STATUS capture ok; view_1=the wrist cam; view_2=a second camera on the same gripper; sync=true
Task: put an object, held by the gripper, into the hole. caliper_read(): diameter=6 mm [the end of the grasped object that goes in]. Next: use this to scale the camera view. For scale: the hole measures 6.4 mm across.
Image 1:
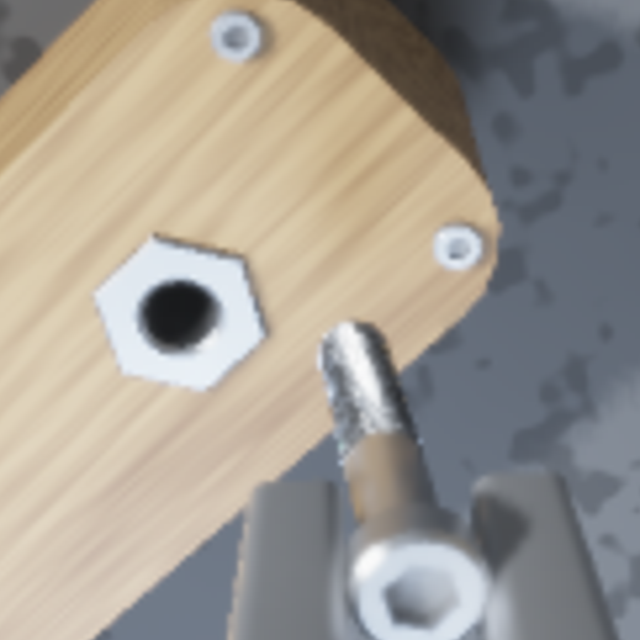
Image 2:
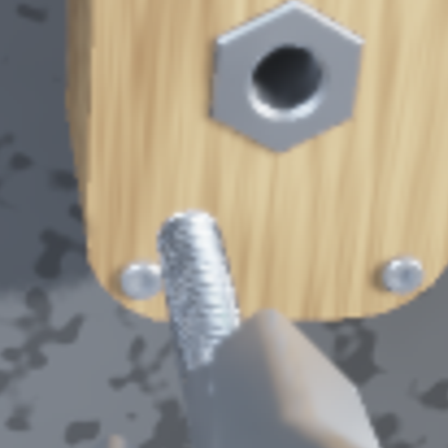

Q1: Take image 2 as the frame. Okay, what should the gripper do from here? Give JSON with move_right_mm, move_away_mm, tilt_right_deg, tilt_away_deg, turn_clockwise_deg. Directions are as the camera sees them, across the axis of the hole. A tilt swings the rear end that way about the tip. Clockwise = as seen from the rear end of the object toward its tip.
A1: {"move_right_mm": 12.8, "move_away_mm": -6.8, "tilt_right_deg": 2, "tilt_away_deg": -4, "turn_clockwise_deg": 0}

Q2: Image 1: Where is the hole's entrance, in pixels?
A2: [180, 318]

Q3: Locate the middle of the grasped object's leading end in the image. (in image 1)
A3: [353, 351]

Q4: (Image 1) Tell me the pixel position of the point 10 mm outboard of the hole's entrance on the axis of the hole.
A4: [176, 373]

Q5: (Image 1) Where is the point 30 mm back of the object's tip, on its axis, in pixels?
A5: [403, 533]

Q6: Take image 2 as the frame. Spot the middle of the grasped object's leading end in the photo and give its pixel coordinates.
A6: [188, 236]

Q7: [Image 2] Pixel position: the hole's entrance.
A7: [288, 81]

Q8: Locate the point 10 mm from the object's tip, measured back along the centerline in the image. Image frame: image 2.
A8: [202, 306]

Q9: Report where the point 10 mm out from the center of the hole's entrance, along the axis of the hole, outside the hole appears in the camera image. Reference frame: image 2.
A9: [309, 133]

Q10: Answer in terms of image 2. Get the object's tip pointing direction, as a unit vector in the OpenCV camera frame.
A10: [-0.13, -0.62, 0.77]

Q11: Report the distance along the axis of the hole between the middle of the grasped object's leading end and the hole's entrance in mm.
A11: 8 mm

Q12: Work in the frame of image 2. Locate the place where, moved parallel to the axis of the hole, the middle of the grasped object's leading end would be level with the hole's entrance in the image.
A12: [176, 189]

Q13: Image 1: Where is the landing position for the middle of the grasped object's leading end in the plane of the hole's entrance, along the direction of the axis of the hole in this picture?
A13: [349, 305]

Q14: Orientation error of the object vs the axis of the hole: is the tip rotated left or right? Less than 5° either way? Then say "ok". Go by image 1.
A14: ok

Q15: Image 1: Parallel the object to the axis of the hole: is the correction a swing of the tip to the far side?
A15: No

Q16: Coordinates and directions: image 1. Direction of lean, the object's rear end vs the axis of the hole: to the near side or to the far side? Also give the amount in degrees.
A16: Near side, 3°
